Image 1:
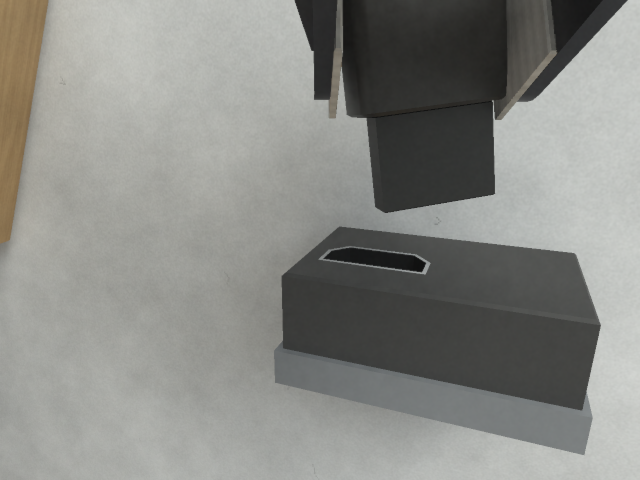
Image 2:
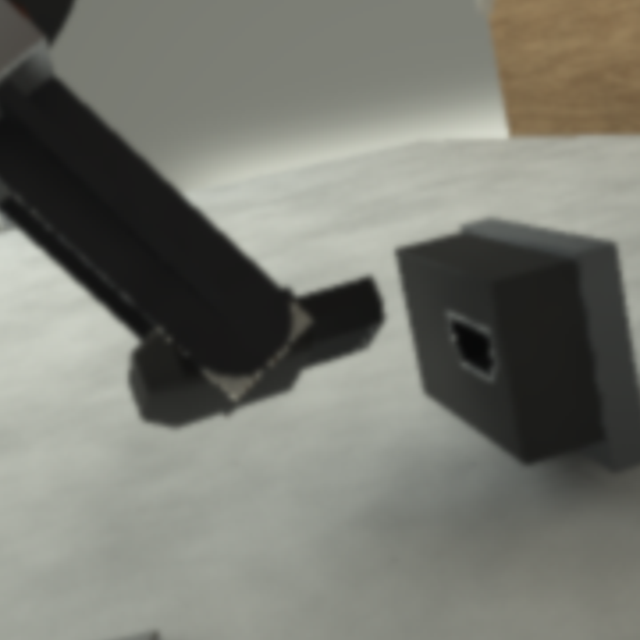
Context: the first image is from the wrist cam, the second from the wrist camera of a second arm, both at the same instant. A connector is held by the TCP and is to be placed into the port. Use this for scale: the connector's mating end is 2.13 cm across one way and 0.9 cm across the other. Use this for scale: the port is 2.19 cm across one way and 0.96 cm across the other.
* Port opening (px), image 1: [376, 258]
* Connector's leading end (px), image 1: [430, 200]
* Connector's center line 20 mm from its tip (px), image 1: [423, 89]
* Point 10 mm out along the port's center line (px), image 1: [378, 215]
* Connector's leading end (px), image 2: [368, 316]
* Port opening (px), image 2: [472, 346]
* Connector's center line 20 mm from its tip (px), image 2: [276, 344]
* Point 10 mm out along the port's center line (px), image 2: [425, 360]
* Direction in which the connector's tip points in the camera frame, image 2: [0.86, -0.26, 0.45]
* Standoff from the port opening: 16 mm
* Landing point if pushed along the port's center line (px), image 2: [443, 296]
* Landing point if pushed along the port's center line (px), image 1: [424, 280]
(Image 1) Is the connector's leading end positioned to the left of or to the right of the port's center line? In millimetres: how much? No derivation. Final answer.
10 mm right
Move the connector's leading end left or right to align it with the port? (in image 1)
Left
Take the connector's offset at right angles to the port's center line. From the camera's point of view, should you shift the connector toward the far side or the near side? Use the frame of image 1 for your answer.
The far side
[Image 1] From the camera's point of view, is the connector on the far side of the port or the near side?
The near side
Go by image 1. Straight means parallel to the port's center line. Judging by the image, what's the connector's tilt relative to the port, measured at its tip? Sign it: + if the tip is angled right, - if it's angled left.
8°
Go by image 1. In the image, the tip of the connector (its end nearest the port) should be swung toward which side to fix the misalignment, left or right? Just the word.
left
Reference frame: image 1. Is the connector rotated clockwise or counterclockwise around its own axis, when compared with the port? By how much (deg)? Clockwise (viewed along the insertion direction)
32° counterclockwise
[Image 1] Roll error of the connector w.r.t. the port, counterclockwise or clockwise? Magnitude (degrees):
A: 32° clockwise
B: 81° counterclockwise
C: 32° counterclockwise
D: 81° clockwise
C
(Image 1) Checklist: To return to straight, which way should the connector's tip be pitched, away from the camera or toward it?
The tip should be pitched 2° away from the camera.
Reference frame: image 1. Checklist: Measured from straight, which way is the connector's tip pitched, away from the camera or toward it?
The tip is pitched 2° toward the camera.
